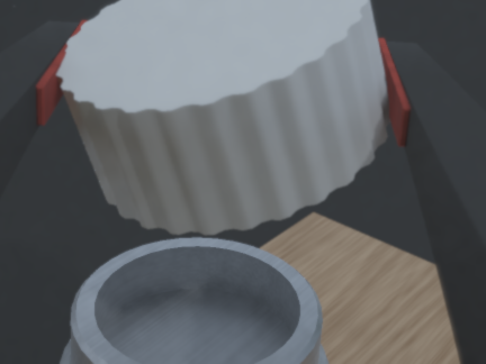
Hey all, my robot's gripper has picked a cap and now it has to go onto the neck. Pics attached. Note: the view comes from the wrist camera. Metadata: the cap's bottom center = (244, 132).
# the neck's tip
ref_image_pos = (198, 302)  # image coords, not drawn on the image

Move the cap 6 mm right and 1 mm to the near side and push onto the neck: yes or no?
No. That move goes the wrong way. Swing the cap's back end 17° right and 8° to the far side, pivoting on its bottom. Move the cap 6 mm left and 1 mm to the near side. Then push it straight on.
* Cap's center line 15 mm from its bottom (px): (221, 58)
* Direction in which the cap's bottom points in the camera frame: [0.23, 0.87, 0.44]
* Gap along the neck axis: 34 mm
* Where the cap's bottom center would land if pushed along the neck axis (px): (234, 300)
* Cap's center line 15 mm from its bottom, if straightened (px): (248, 50)
